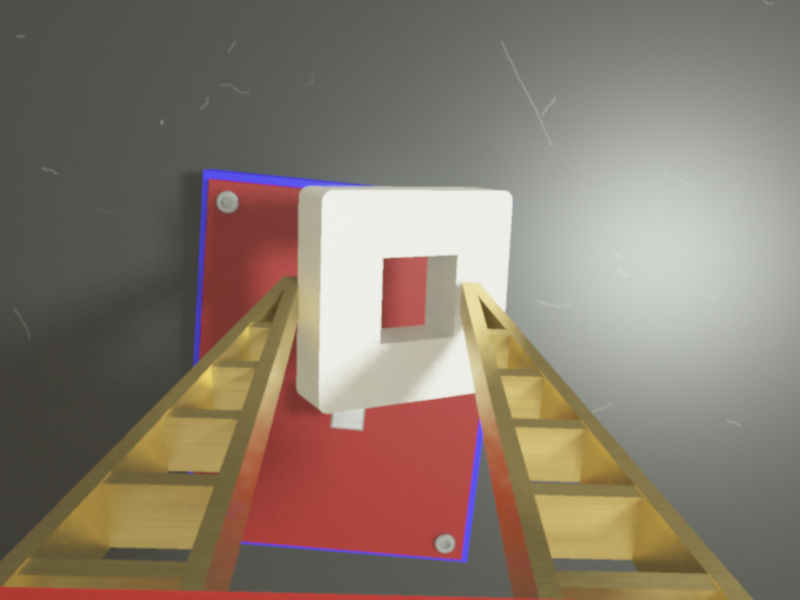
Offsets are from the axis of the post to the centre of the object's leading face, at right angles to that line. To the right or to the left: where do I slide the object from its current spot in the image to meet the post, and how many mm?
To the left, 10.5 mm
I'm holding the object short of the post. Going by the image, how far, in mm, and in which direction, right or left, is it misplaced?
10.5 mm, right
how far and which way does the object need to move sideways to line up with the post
10.5 mm left
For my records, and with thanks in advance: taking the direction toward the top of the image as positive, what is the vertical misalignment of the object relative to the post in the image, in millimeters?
+34.8 mm
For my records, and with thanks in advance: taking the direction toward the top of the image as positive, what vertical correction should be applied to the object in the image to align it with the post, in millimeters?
-34.8 mm
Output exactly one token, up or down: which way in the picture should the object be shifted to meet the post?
down
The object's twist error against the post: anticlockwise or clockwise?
The twist error is anticlockwise.
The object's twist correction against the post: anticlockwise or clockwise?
The twist correction is clockwise.
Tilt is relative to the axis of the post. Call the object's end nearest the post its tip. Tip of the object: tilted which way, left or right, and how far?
28° to the left
